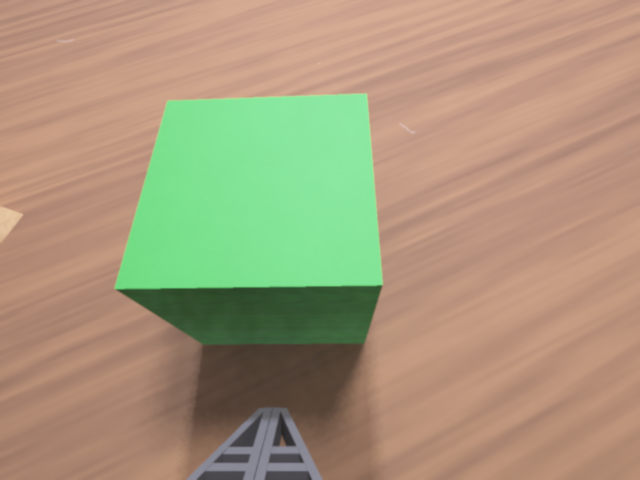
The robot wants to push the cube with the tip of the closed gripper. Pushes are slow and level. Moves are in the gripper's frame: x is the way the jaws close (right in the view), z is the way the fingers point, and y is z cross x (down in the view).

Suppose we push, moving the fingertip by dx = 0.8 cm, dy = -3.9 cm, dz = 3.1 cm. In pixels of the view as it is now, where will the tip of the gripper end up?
[304, 252]

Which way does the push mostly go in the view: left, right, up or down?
up

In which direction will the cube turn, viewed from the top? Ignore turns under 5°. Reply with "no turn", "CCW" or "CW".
CCW
